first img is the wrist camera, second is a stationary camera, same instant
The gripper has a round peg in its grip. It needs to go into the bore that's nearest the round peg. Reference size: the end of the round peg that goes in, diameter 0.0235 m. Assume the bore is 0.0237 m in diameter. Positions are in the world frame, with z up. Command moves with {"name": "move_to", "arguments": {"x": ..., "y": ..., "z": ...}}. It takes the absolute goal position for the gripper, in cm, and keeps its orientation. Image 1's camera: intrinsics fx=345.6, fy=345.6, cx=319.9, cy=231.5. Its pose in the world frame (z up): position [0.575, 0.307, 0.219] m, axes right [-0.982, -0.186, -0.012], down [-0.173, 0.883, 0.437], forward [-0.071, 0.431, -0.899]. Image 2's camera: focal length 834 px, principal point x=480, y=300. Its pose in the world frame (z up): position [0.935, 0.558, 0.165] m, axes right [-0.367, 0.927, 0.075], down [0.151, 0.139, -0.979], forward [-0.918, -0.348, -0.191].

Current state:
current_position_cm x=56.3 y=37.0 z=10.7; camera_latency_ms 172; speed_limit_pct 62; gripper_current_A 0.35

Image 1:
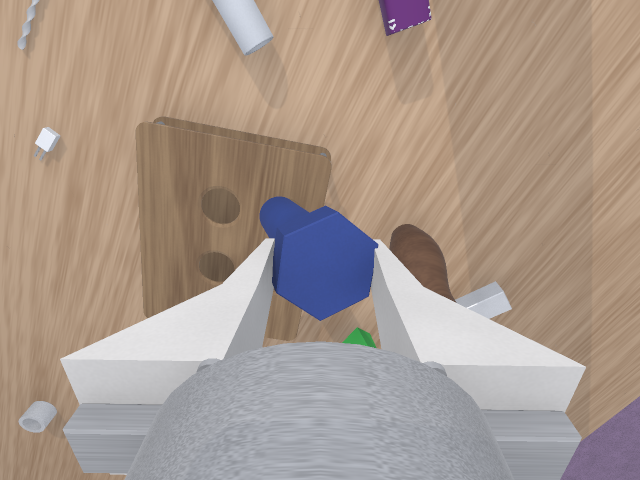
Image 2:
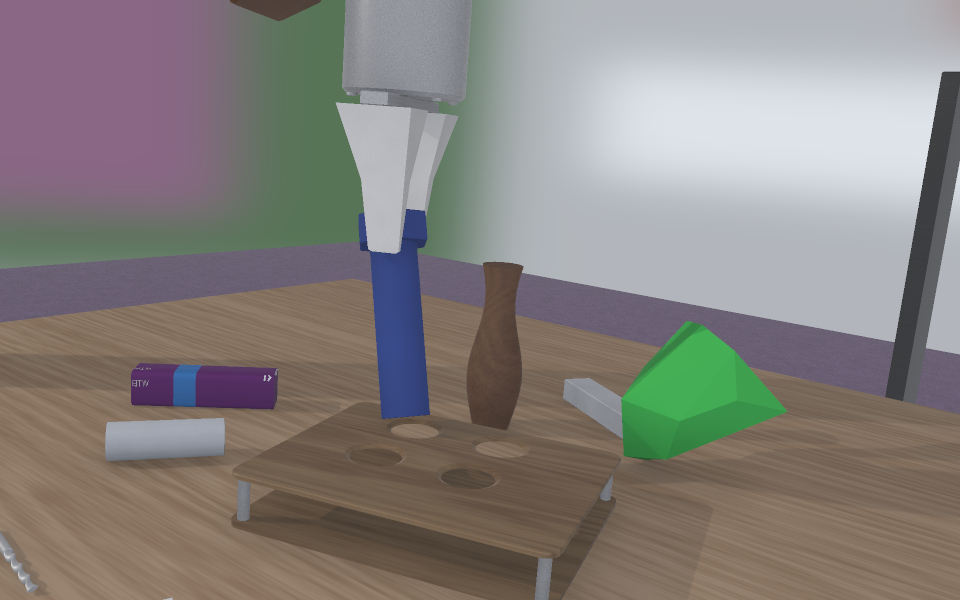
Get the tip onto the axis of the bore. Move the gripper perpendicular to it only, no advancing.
{"name": "move_to", "arguments": {"x": 56.0, "y": 37.4, "z": 10.7}}

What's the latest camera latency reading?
172 ms
